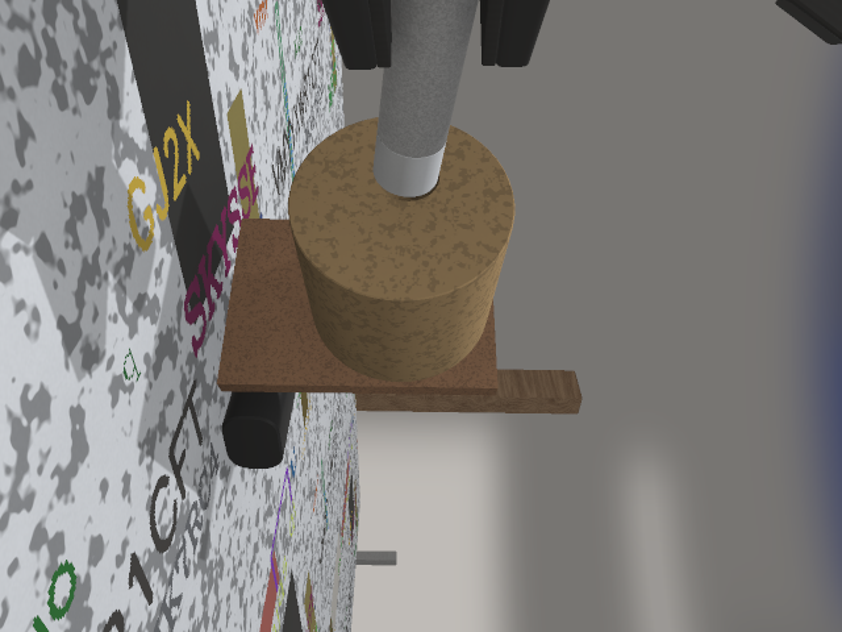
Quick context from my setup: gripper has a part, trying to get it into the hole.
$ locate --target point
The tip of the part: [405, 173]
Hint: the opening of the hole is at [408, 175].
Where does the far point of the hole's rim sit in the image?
[408, 151]
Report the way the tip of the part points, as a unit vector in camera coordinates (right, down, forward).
[-0.14, 0.52, 0.84]
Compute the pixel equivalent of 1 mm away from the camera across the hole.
3.4
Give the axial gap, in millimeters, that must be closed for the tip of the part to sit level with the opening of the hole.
9.7 mm
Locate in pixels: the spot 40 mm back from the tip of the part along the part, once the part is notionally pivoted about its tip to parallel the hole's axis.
[408, 17]
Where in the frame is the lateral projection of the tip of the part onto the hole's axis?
[409, 147]
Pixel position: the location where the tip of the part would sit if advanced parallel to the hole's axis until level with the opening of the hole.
[404, 200]
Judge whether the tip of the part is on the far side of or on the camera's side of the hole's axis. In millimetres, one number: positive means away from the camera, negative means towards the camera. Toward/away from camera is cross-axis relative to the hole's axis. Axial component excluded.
-7.2
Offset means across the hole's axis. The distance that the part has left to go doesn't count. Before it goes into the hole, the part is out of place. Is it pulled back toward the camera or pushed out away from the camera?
Pulled back
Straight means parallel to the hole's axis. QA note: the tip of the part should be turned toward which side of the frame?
Right
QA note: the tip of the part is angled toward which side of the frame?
Left
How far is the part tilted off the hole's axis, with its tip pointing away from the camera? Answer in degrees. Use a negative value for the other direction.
-5
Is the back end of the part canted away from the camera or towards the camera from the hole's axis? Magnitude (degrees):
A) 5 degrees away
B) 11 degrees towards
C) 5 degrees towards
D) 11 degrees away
A
